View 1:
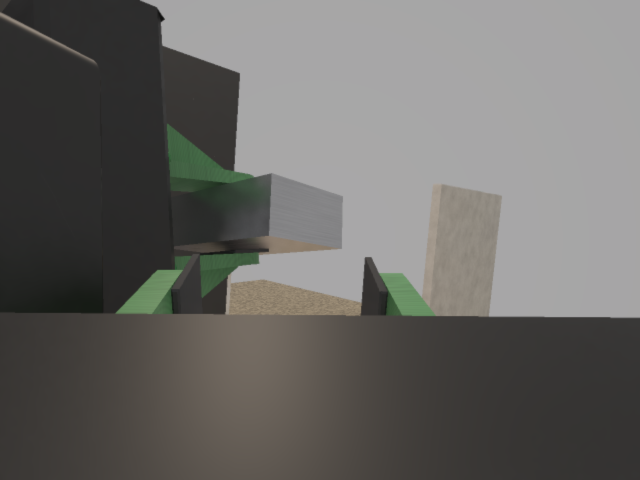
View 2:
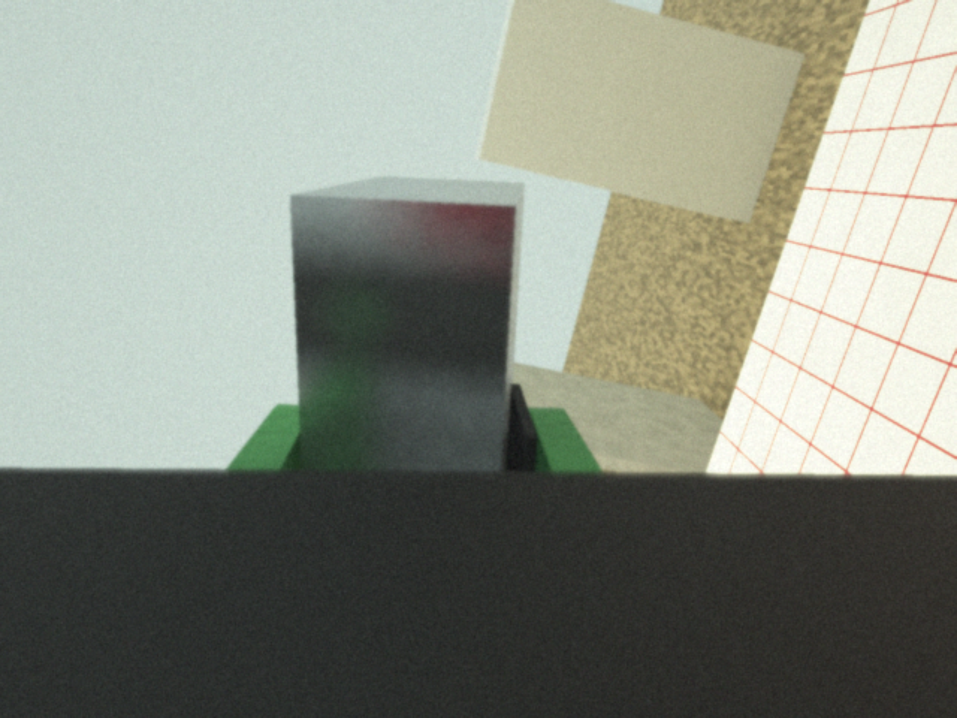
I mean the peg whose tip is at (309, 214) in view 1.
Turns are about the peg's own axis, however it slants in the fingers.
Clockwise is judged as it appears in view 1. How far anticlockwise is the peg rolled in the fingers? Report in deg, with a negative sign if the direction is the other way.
-8.2
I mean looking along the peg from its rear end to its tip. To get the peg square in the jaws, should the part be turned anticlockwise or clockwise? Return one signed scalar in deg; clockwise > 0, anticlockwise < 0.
8.2
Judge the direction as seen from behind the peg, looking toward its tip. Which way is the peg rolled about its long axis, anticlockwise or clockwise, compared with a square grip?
Anticlockwise
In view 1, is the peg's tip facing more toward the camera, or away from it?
Toward
